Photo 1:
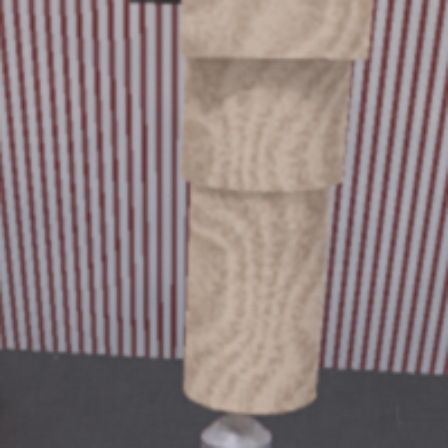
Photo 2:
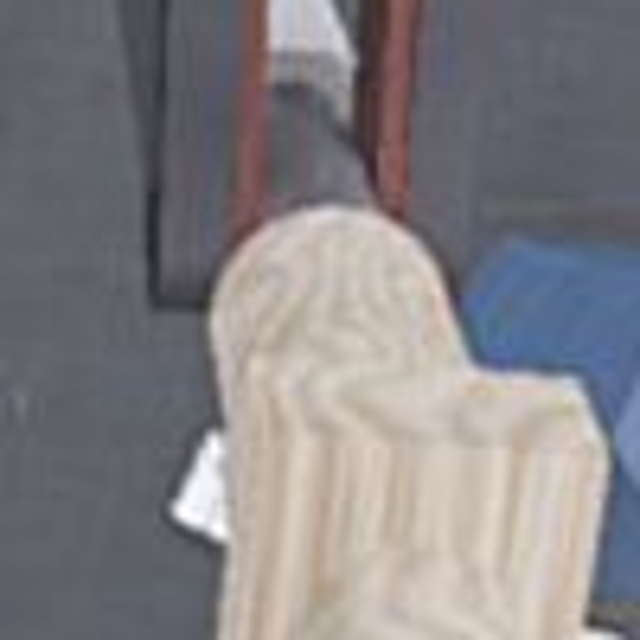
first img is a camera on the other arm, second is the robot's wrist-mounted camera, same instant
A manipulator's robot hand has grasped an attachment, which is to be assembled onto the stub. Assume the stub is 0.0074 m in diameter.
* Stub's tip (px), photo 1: (236, 420)
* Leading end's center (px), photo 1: (249, 393)
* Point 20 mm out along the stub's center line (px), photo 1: (241, 231)
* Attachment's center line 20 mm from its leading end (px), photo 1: (260, 200)
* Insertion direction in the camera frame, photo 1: [0.02, 0.91, 0.40]
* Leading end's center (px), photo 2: (328, 319)
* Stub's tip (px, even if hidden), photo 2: (344, 295)
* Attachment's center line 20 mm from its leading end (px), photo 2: (361, 449)
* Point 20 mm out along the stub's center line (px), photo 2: (388, 421)
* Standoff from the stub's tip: 2.9 mm
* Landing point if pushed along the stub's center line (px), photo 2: (323, 302)
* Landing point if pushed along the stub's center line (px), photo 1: (248, 419)
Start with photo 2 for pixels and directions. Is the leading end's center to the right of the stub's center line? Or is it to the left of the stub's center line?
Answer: Left
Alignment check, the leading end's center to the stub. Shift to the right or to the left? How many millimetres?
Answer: 1.4 mm right
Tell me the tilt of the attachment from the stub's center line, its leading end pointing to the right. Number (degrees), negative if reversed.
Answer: 1
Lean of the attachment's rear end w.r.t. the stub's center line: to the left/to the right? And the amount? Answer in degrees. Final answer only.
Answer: 1° left
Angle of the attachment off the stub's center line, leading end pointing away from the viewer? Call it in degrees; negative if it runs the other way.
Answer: 1
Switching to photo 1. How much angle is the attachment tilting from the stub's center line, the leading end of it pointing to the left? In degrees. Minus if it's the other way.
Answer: 1
